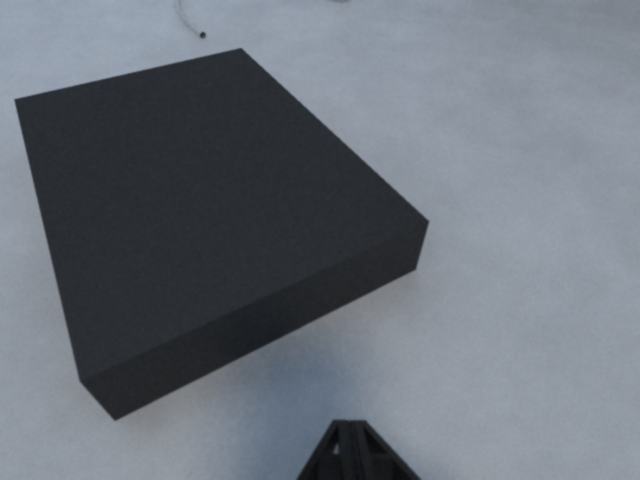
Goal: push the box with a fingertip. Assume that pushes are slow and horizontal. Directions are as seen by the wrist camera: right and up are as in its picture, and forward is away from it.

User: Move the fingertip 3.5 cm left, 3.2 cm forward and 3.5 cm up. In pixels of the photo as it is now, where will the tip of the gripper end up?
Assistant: [250, 296]

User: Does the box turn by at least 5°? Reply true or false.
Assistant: false
